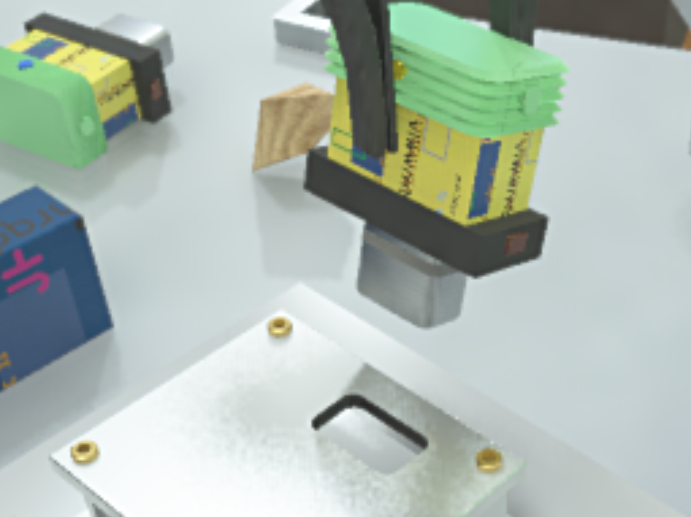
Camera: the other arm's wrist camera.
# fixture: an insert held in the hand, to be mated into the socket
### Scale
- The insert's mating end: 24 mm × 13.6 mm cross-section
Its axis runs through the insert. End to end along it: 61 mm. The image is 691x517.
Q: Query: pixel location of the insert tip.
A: (407, 304)
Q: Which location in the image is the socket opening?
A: (369, 432)
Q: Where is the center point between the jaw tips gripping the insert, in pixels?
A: (445, 122)
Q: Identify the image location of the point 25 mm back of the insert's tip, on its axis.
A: (423, 202)
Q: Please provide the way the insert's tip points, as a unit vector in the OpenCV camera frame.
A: [-0.18, 0.82, 0.54]
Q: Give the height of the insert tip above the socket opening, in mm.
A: 3.3 mm
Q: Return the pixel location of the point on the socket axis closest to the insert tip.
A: (368, 421)
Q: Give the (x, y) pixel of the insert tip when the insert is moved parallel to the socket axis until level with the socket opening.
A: (407, 315)
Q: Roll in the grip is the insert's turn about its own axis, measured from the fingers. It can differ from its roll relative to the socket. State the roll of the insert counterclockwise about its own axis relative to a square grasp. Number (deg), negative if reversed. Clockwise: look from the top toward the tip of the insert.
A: 11
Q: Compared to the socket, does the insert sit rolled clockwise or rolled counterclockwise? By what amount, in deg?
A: 0 deg
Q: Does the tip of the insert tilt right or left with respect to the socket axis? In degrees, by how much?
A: Left, 11 deg
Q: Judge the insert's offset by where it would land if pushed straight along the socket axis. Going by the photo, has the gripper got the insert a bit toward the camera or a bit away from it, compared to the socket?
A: A bit away from the camera, 38.2 mm.
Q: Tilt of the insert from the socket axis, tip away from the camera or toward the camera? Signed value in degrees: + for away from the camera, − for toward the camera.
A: -13
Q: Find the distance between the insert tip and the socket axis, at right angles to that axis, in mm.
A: 39.6 mm
